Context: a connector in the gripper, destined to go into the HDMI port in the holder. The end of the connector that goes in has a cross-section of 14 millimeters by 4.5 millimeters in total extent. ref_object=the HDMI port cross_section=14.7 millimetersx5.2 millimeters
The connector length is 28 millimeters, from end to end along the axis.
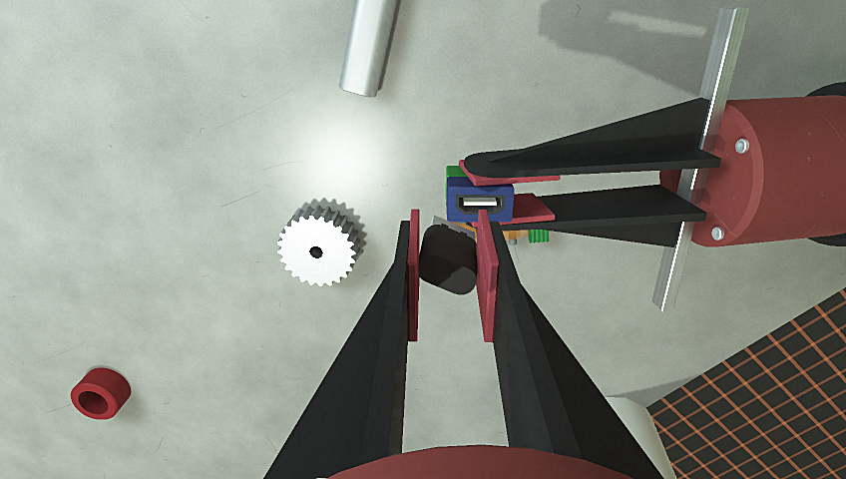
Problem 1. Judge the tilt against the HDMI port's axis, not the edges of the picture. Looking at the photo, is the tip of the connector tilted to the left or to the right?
To the right.
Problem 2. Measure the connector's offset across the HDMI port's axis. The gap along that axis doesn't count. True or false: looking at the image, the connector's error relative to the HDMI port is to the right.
False
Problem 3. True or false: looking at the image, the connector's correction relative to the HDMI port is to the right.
True
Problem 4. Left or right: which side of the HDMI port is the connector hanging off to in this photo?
left
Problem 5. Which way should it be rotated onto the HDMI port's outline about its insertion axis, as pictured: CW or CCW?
CCW
